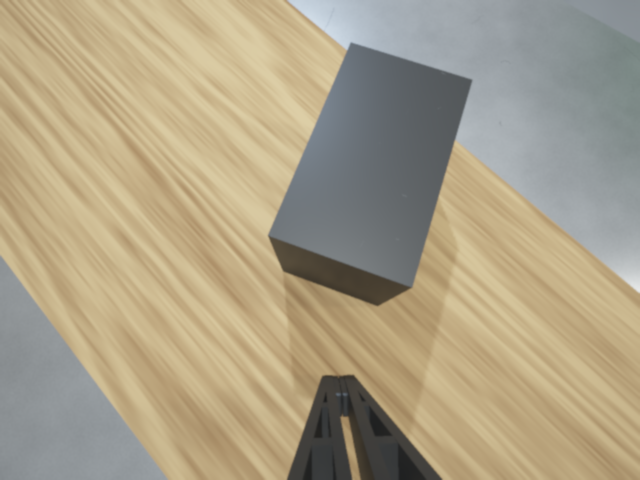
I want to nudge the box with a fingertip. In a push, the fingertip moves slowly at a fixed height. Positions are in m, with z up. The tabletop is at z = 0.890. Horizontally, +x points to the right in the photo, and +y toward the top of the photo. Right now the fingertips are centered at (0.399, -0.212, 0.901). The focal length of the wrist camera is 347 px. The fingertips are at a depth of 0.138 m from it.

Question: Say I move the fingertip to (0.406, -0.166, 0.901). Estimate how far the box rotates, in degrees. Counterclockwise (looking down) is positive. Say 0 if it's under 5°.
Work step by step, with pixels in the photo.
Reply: The push goes from (338, 385) to (351, 270).
In the photo, it goes mostly up.
The center of mass is at (365, 187). Projected to the push's height, it's at (359, 204).
The push's line passes through the center of mass.
Pushing up, through the center of mass, slides it with almost no turn.
Answer: 0
